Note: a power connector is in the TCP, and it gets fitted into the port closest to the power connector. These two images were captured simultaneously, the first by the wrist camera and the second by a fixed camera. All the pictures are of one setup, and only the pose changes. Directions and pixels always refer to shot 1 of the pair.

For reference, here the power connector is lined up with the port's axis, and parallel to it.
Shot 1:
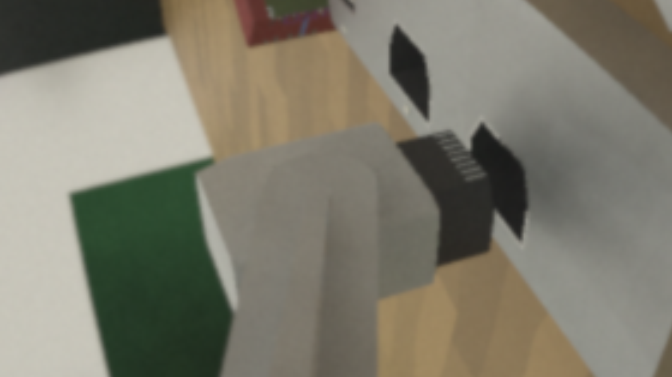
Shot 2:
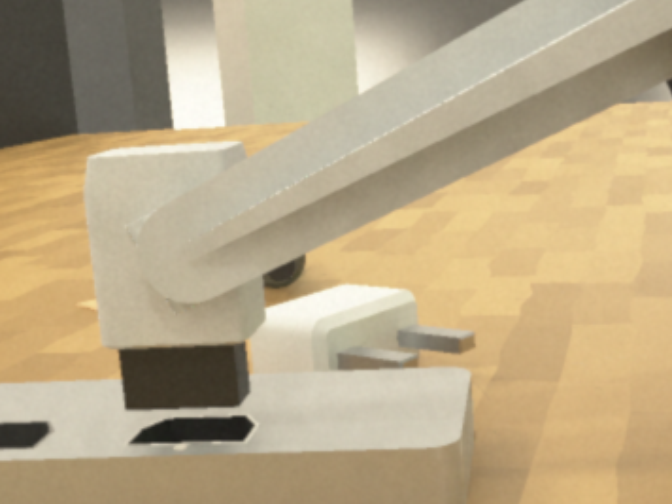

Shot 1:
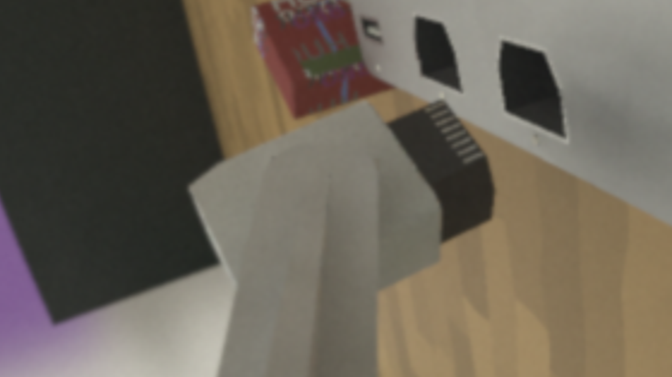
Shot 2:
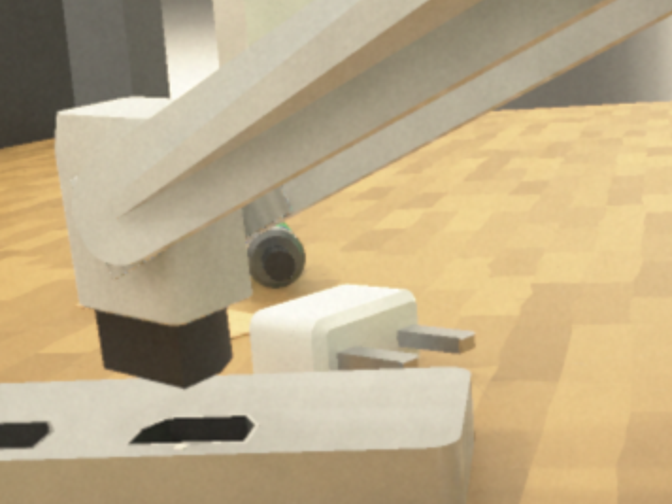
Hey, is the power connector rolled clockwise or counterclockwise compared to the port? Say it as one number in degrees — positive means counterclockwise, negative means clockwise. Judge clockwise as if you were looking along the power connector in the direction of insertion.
-32
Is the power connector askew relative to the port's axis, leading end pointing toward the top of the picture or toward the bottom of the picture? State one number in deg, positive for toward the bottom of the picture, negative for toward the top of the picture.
-5
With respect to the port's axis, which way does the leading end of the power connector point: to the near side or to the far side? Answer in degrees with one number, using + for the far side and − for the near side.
-2
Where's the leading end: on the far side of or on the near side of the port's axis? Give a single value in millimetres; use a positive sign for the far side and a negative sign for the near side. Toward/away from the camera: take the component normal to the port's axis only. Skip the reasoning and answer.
3.1
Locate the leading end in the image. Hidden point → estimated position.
[464, 152]

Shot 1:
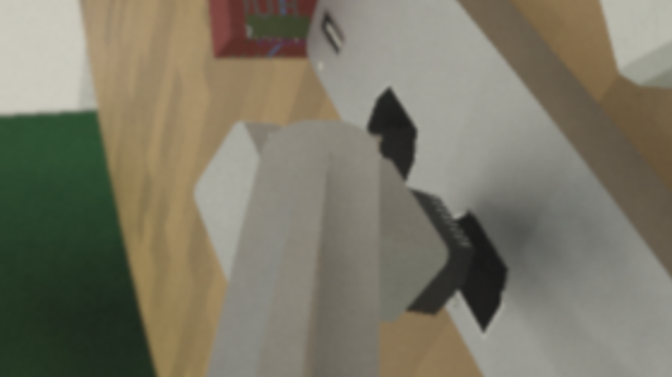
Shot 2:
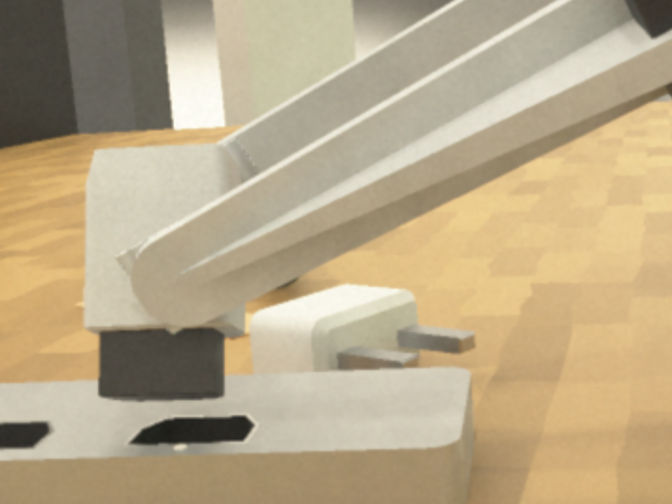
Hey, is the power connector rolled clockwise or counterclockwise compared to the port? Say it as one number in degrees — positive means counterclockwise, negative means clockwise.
2
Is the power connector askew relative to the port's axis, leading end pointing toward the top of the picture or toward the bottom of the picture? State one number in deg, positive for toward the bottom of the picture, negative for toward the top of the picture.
13
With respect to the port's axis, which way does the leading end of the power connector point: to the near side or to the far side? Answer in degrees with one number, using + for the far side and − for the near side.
17
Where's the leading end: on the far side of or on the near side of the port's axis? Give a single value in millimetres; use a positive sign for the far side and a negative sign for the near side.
3.0
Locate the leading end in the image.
[434, 249]
